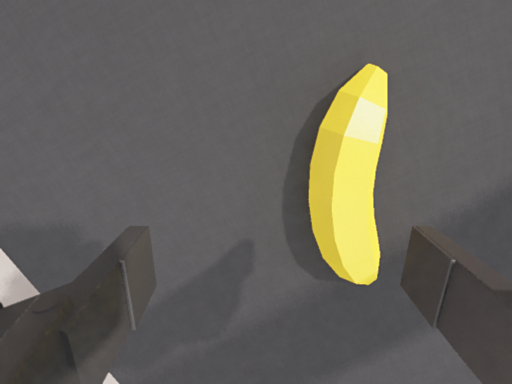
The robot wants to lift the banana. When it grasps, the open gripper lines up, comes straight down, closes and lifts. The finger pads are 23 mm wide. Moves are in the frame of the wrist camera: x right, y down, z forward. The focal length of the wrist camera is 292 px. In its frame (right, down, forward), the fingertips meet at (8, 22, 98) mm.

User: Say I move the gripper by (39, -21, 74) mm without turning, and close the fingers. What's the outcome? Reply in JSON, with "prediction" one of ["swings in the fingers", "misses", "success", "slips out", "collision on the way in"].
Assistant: {"prediction": "success"}

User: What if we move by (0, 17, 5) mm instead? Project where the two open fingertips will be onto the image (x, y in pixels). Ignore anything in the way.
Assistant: (158, 301) and (397, 300)

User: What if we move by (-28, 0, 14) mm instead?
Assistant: (92, 248) and (314, 248)
